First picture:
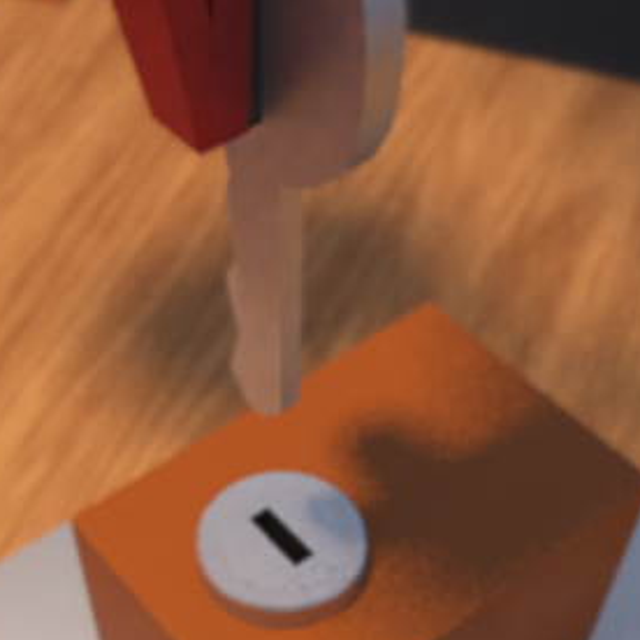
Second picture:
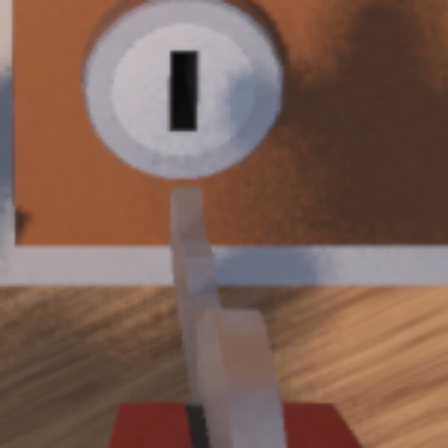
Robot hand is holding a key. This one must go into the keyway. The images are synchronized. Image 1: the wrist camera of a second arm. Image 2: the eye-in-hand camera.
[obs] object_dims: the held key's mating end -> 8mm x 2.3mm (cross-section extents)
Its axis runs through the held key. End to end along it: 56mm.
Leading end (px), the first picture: (264, 404)
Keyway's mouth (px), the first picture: (281, 536)
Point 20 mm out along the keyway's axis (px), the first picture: (281, 420)
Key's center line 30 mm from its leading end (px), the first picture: (259, 142)
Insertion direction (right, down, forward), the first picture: [0.04, 0.58, 0.81]
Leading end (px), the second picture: (183, 210)
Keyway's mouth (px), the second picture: (183, 90)
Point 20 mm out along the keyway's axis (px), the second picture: (203, 189)
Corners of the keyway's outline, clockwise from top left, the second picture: (170, 49), (199, 49), (197, 130), (168, 130)
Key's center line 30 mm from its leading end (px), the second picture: (219, 415)
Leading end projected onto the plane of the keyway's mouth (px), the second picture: (161, 89)
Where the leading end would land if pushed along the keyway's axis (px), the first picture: (266, 545)
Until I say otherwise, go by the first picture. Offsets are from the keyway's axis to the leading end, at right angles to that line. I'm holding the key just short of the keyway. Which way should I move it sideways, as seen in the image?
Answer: Right.
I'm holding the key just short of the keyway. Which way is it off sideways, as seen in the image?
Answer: Left.
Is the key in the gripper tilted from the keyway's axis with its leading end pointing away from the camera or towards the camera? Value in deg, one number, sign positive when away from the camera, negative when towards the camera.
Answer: 0
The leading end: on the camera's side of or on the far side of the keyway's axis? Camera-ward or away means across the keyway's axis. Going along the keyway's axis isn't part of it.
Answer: Camera's side
